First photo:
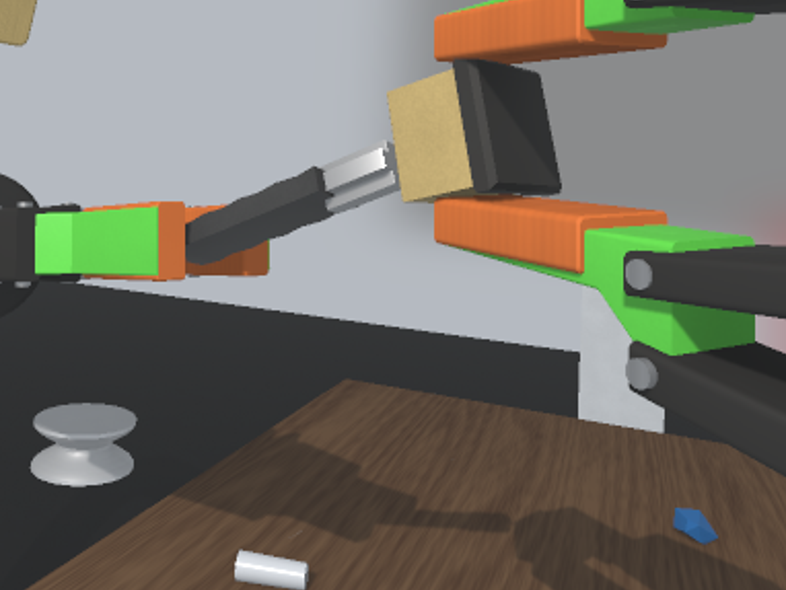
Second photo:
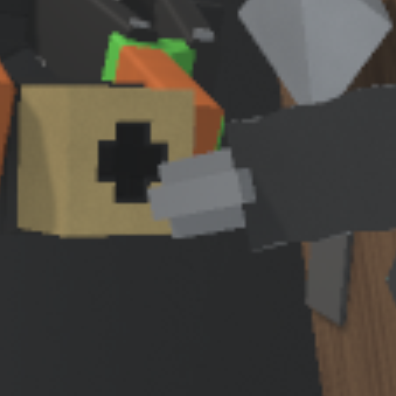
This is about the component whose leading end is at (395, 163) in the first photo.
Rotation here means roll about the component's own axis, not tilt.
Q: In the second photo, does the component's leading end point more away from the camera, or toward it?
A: away

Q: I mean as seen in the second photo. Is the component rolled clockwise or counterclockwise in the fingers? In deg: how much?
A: counterclockwise, 7 degrees
